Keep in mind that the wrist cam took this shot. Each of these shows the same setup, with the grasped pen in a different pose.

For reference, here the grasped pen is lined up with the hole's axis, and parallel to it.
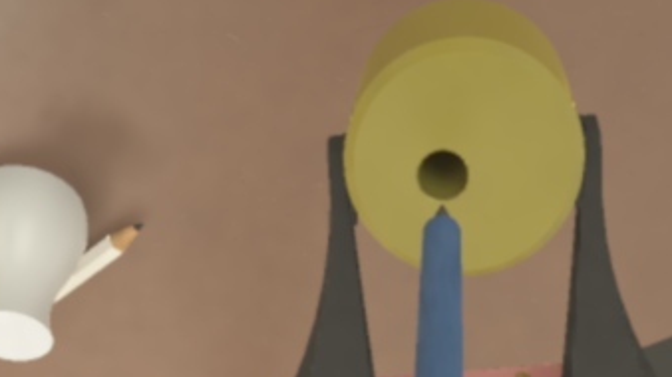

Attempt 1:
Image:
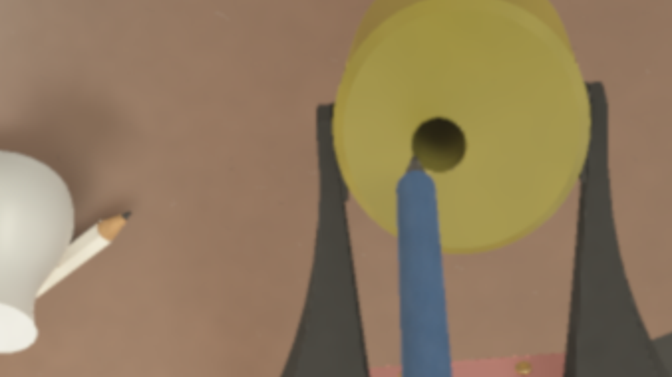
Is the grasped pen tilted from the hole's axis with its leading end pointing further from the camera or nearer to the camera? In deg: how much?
nearer, 6 degrees
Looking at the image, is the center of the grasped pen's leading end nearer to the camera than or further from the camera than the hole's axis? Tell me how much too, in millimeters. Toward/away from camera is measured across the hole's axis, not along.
further, 0.4 mm

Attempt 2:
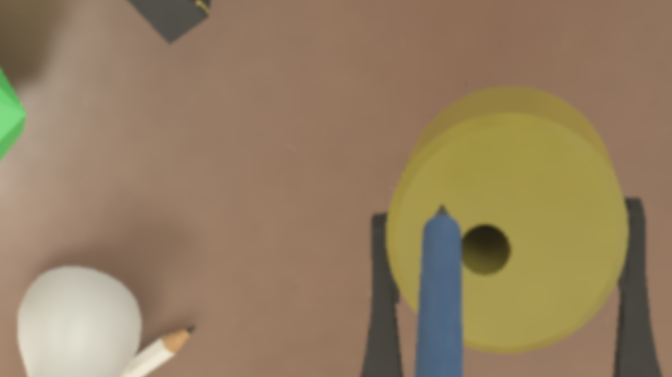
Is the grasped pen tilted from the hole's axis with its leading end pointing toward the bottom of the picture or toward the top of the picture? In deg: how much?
up, 7 degrees
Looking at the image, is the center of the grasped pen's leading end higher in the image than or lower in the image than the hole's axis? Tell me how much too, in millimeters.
higher, 11.1 mm

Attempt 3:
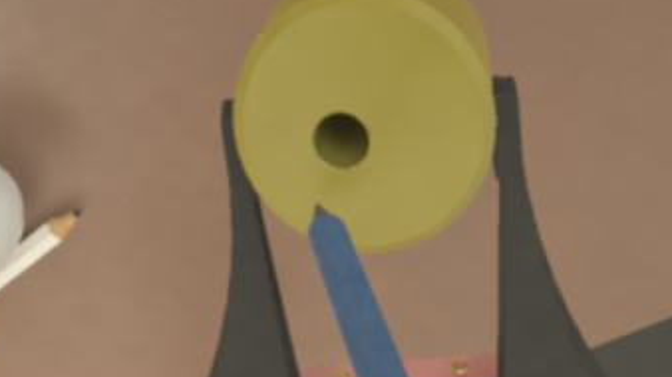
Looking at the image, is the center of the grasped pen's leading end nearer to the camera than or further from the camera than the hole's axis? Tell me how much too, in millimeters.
further, 12.1 mm

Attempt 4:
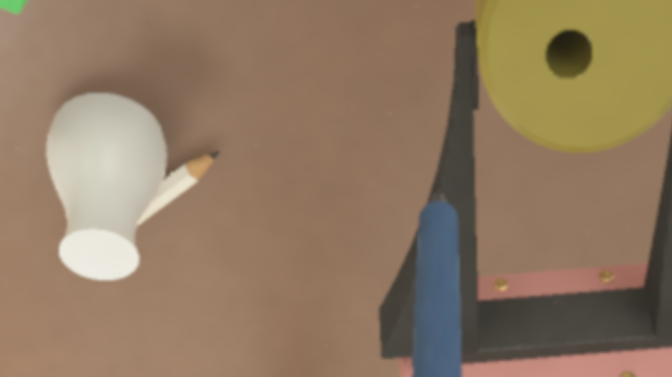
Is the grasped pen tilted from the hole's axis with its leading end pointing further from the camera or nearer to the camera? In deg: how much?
nearer, 1 degree
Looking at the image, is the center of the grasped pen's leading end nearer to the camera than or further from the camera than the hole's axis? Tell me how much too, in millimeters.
further, 5.7 mm

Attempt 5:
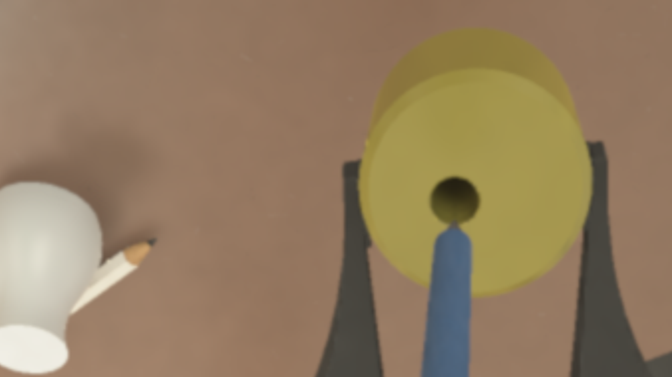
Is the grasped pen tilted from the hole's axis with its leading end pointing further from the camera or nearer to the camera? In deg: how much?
further, 1 degree
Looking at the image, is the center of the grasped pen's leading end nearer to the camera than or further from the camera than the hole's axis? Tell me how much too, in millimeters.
nearer, 3.9 mm

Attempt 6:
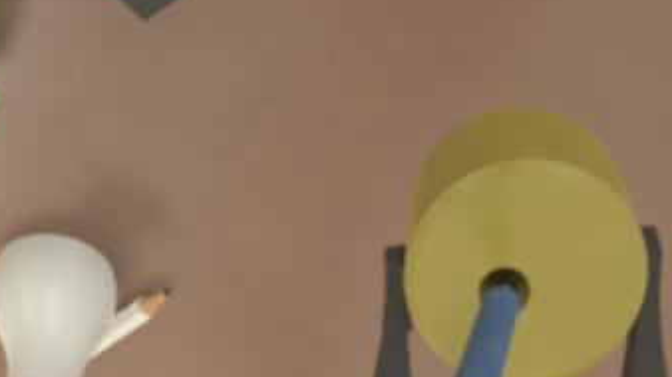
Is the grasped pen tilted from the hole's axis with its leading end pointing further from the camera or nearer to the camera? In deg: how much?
further, 9 degrees
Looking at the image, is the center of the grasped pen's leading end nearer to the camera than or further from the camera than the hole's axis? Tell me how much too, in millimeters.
nearer, 3.1 mm

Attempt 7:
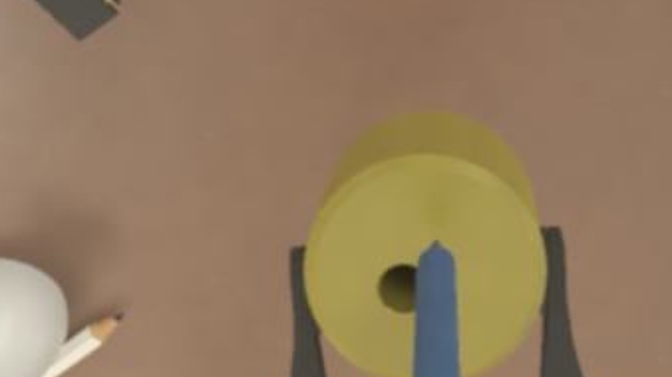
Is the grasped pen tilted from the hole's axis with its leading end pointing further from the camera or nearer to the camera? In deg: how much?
further, 1 degree
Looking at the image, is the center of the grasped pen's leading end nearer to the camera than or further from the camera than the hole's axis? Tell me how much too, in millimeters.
nearer, 11.5 mm
